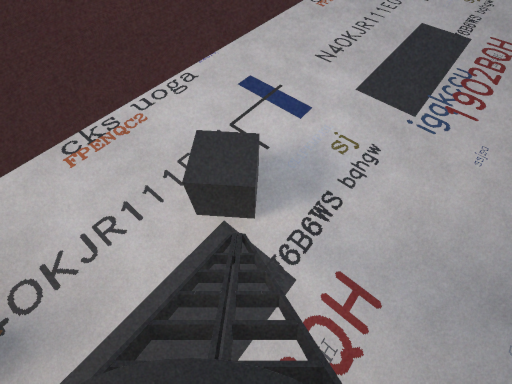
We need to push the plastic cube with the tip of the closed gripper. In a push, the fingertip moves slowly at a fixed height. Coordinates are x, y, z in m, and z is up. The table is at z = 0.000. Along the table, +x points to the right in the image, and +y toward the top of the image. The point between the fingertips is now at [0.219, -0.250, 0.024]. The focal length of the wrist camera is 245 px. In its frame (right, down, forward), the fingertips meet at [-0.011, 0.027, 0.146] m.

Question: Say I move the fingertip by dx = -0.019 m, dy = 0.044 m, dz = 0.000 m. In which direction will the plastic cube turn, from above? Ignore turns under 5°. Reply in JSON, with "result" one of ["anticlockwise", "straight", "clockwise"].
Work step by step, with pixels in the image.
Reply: The push goes from [237, 236] to [213, 176].
In the image, it goes mostly up.
The center of mass is at [226, 176].
The push's line passes left of the center of mass.
Pushing up, left of the center of mass, turns it clockwise.
Answer: {"result": "clockwise"}

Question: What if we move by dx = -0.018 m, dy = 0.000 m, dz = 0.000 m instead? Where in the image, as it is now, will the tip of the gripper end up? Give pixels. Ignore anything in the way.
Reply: [207, 236]
